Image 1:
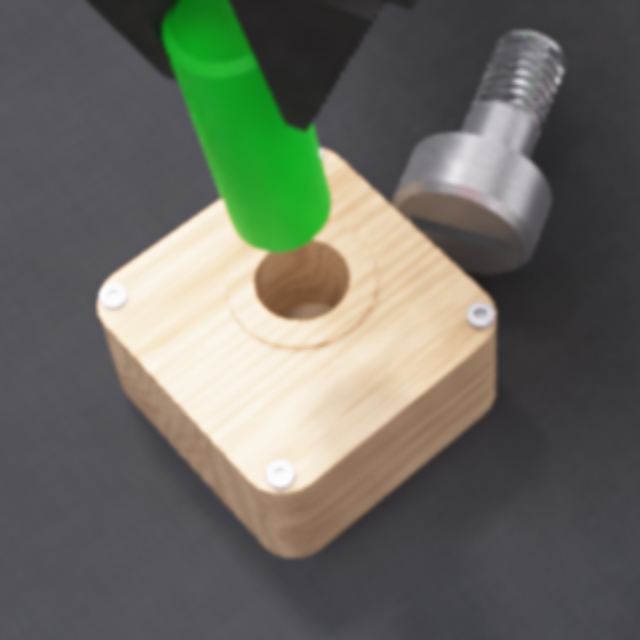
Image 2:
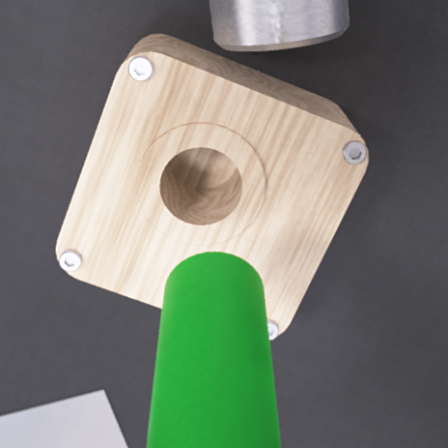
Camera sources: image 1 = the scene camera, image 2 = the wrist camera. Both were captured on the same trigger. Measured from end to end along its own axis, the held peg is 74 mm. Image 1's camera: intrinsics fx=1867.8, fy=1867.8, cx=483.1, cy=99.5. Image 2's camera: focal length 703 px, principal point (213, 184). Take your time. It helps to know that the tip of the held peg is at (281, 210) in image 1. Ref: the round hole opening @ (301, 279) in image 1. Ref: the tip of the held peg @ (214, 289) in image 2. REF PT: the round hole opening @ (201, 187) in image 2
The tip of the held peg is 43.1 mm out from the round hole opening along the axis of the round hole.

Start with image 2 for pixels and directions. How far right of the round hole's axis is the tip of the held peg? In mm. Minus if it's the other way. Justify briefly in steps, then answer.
Leading end at (214, 289), round hole at (201, 187)
Gap along the axis ≈ 43.1 mm
Pushed straight in, it lands at (213, 216)
Its miss has a component of 13.3 px right
Scale that way ≈ 3.57 px/mm
Offset = 13.3 / 3.57 = 3.7 mm
So: 3.7
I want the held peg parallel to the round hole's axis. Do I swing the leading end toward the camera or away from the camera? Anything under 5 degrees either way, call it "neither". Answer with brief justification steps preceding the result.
If it were straight, the held peg would be seen about 28° from end-on
It's seen about 35° from end-on
Its tail end leans 35 - 28 = 7° away from the camera, so its leading end points toward the camera
So: Away
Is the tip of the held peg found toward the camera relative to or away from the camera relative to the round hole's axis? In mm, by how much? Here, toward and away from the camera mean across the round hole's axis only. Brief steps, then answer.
Image 2: leading end at (214, 289), round hole at (201, 187)
Image 1: leading end at (281, 210), round hole at (301, 279)
Let g be the gap along the axis, d the offset away from image 2's camera, and s the offset to the right in image 2
s ≈ 3.7 mm
In image 2 it looks 22.7 mm out along the axis: 0.34 g + 0.94 d - 0.03 s = 22.7
In image 1 it looks 15.4 mm out along the axis: 0.54 g - 0.67 d - 0.51 s = 15.4
Solving: g = 42.9 mm, d = 8.8 mm
So: Away, 8.8 mm
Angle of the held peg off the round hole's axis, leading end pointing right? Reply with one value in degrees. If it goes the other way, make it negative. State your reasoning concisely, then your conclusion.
Leading end at (214, 289)
30 mm back along its center line: (213, 383)
If it were straight, that would be at (214, 367)
The difference has a component of 0.3 px left
At about 5.4 px/mm, that's 0.3 / 5.4 = 0.1 mm
Its tail end leans asin(0.1 / 30) = 0° that way
So: 0
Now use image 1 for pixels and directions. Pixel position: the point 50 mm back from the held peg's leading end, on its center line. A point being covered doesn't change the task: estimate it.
(243, 88)
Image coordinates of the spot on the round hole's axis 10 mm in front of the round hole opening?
(298, 256)
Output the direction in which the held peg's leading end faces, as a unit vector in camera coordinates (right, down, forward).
[0.06, 0.52, 0.85]
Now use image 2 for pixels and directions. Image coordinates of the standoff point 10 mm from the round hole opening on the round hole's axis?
(200, 200)
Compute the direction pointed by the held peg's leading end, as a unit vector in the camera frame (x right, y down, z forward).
[0.00, -0.45, 0.89]
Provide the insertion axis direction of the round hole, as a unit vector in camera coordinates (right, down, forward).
[0.00, -0.34, 0.94]
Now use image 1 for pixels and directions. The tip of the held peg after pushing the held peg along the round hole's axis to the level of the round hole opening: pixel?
(297, 313)
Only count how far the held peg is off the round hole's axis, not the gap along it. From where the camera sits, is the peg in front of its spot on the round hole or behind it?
in front
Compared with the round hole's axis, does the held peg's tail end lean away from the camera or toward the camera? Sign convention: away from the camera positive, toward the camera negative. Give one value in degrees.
-5
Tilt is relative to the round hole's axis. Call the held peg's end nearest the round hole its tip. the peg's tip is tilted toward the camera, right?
no
